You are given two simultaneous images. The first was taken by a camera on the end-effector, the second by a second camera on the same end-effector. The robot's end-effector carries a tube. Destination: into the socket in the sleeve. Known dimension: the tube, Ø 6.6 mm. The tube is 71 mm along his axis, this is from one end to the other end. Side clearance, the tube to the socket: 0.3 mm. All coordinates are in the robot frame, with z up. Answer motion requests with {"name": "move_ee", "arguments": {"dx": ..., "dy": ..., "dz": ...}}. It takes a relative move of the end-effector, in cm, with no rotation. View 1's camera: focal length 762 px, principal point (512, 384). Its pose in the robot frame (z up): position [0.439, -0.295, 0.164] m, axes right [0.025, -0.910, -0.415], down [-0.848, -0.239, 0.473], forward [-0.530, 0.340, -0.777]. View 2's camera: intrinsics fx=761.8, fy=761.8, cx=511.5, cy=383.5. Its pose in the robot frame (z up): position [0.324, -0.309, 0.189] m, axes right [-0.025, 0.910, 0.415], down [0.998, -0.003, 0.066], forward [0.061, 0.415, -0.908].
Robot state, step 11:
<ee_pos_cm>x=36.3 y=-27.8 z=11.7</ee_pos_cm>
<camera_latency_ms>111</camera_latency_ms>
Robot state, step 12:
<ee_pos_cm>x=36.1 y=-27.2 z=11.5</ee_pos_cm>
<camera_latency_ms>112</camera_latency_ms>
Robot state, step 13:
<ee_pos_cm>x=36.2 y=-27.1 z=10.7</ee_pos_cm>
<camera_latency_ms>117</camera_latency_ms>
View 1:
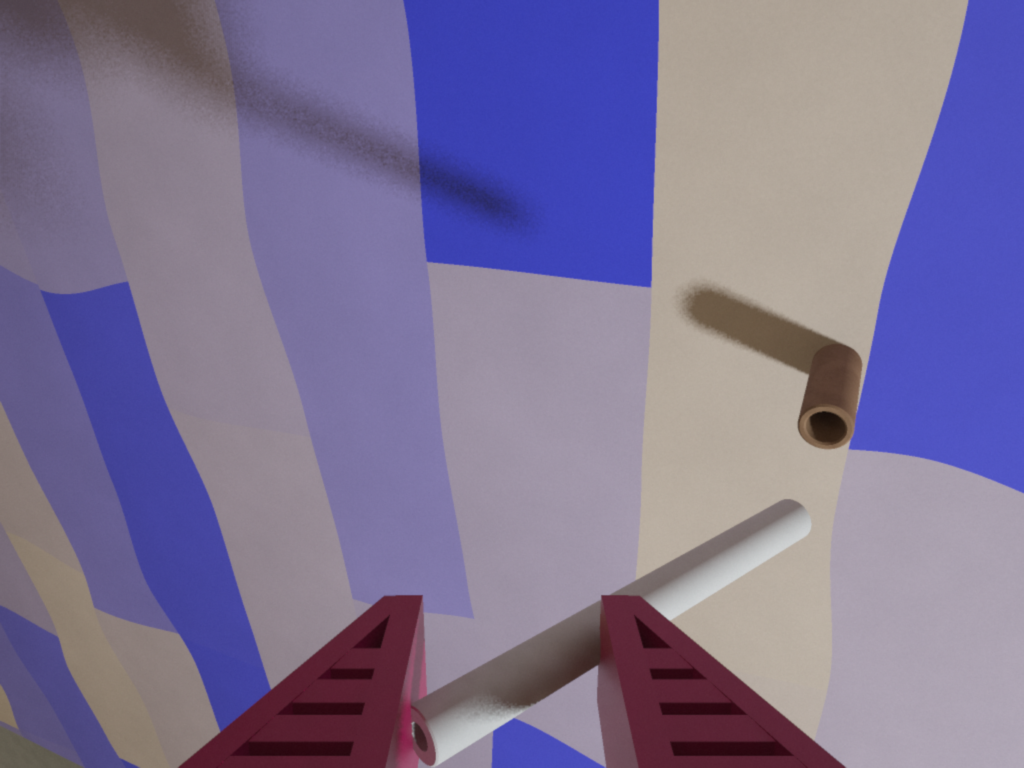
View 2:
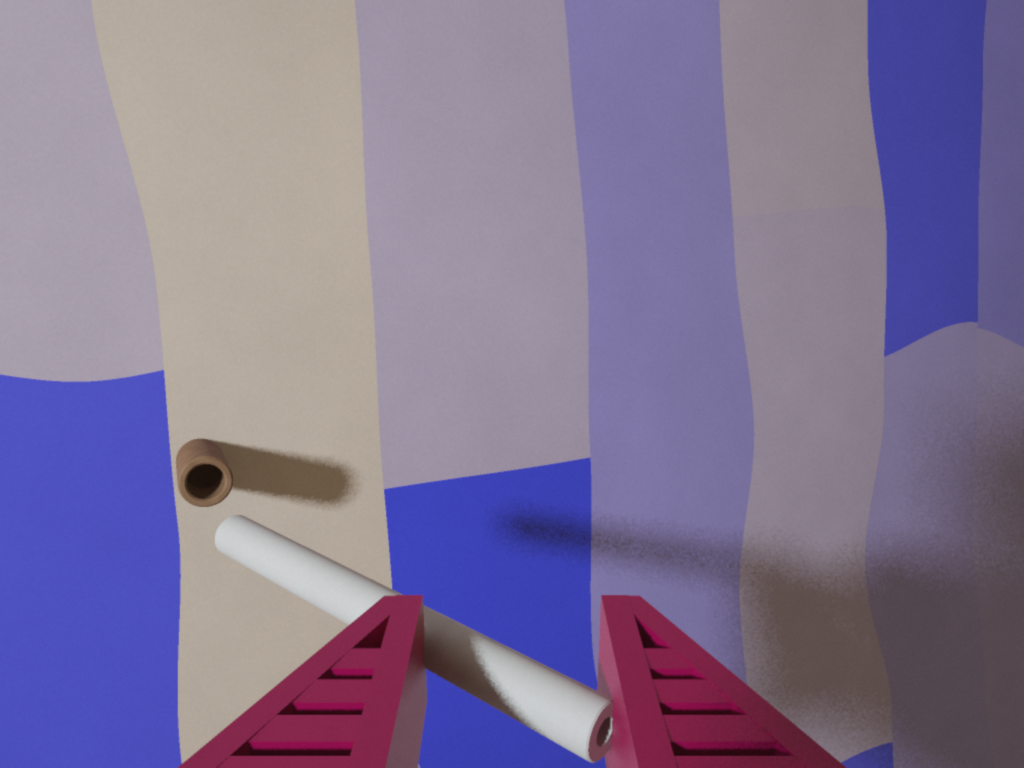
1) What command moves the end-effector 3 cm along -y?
{"name": "move_ee", "arguments": {"dx": 0.0, "dy": -3.0, "dz": 0.0}}
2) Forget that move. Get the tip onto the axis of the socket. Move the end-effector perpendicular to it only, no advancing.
{"name": "move_ee", "arguments": {"dx": -0.3, "dy": -0.3, "dz": 0.0}}
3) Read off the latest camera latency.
117 ms
